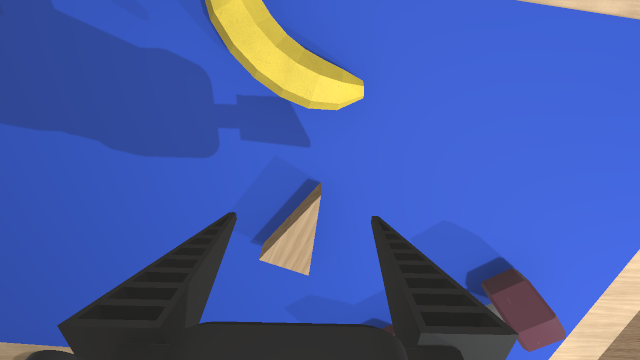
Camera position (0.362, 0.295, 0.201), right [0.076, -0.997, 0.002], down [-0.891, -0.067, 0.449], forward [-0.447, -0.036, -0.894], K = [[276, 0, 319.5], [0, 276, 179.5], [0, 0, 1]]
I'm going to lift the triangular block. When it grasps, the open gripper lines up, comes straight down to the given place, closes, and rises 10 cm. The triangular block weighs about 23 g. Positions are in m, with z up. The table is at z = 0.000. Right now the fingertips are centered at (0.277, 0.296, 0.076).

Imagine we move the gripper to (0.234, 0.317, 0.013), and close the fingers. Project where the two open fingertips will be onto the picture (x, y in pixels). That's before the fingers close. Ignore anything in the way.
(234, 214) and (324, 216)

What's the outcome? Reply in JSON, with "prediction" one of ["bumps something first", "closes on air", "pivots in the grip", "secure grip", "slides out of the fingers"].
{"prediction": "secure grip"}
